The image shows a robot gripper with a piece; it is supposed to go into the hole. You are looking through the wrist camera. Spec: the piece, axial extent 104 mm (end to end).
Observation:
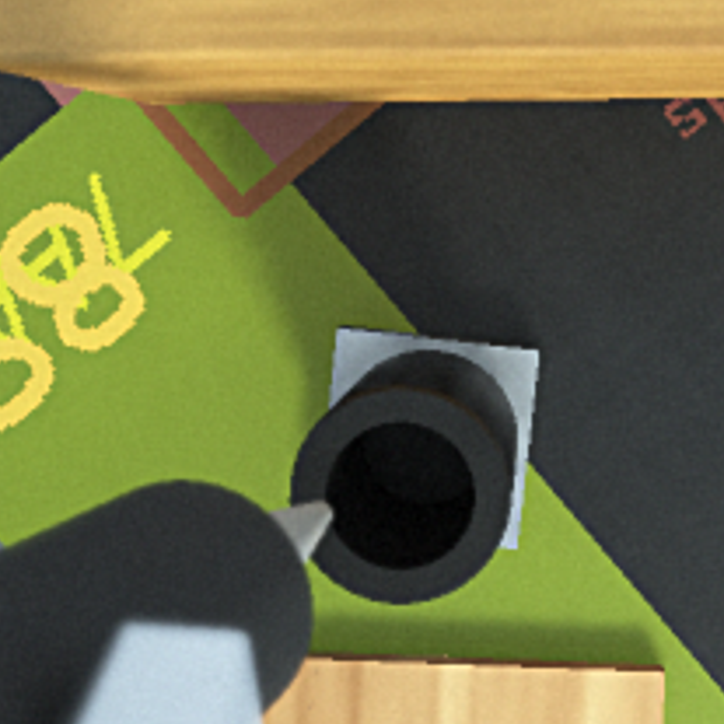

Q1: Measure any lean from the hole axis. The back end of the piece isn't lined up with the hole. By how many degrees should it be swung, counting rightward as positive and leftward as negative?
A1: +7°
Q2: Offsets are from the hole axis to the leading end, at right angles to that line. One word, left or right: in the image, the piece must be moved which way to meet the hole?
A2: right
